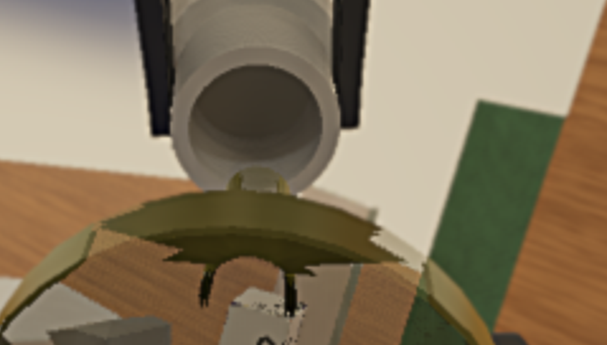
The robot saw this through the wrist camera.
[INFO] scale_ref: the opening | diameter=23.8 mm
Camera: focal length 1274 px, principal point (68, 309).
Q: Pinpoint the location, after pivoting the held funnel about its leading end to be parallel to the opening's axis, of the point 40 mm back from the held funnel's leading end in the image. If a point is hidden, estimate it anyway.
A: (263, 311)
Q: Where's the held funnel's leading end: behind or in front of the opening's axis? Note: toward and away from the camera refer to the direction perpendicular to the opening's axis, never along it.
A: Behind
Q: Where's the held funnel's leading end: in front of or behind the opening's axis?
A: Behind
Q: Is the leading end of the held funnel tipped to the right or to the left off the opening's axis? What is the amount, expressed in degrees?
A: Right, 3 degrees
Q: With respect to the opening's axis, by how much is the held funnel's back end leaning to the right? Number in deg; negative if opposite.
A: -3
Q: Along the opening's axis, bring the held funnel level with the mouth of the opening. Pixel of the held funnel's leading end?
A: (254, 154)
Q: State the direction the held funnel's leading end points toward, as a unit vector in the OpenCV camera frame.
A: [0.17, -0.45, 0.88]
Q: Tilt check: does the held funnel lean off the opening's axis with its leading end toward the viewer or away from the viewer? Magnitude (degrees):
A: Away, 2 degrees
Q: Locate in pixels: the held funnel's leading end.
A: (257, 197)
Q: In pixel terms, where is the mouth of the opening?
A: (254, 128)
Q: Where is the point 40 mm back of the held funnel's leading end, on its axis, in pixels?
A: (247, 304)
